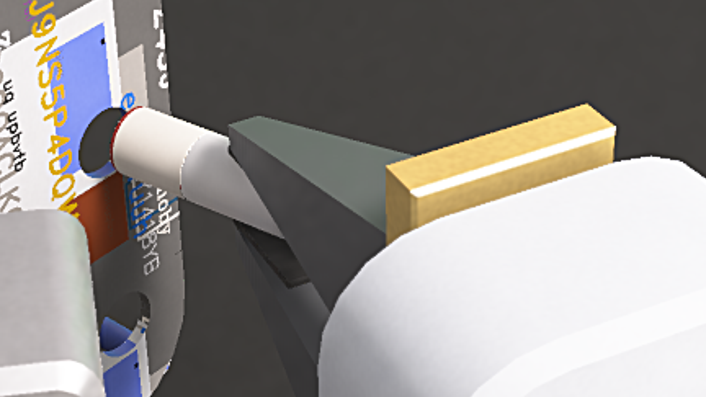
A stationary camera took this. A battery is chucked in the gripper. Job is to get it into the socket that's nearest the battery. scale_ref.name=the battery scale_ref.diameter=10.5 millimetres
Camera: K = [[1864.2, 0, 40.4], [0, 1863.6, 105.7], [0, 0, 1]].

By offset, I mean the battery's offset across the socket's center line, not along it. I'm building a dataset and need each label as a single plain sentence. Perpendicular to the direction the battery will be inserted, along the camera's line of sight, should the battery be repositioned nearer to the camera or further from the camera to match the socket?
It should be repositioned nearer to the camera.
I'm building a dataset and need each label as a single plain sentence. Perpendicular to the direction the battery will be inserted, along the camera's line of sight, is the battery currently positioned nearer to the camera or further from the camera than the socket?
It is positioned further from the camera.
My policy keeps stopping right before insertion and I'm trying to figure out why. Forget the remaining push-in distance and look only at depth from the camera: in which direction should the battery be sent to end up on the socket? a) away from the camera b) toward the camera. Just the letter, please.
b
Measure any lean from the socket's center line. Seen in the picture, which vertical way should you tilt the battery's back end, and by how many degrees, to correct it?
Down, 4°
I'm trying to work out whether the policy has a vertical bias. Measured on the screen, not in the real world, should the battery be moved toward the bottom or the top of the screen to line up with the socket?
Bottom
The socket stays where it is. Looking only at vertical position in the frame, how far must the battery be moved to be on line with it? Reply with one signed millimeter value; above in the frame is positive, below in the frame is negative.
-2.1 mm
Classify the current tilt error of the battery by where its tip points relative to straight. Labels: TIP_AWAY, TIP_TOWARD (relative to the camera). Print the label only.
TIP_TOWARD
